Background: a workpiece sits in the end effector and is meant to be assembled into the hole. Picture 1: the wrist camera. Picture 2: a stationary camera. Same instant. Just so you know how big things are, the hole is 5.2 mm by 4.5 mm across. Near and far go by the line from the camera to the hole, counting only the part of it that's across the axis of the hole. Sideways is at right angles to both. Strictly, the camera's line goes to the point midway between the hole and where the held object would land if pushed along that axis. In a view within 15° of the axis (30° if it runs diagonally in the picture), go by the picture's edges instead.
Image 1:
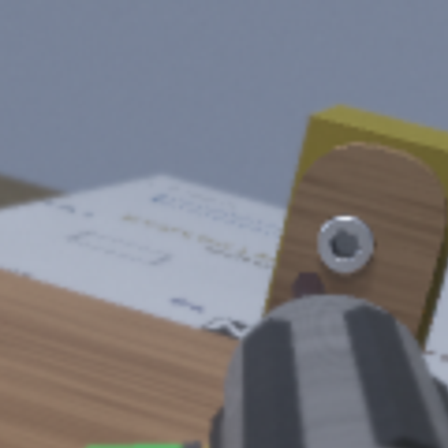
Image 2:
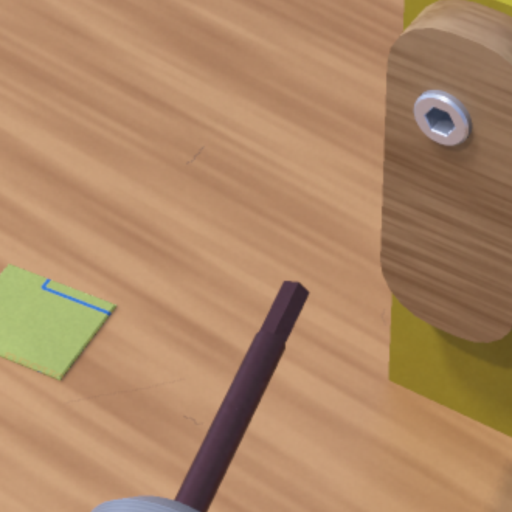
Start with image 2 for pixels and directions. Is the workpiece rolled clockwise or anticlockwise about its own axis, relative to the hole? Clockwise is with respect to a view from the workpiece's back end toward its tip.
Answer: anticlockwise
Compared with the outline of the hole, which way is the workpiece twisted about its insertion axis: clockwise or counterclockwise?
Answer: It's twisted counterclockwise.
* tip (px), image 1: [308, 285]
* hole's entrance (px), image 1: [344, 245]
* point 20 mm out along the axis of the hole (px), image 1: [328, 264]
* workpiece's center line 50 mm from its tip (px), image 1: [329, 406]
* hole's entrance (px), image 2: [439, 121]
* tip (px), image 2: [295, 289]
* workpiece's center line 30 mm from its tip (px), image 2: [215, 454]
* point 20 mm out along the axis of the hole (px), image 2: [371, 202]
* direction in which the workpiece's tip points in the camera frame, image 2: [0.36, -0.75, 0.55]
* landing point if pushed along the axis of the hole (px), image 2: [439, 120]
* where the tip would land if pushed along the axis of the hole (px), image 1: [344, 244]
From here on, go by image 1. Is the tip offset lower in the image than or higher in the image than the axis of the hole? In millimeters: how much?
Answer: 0 mm
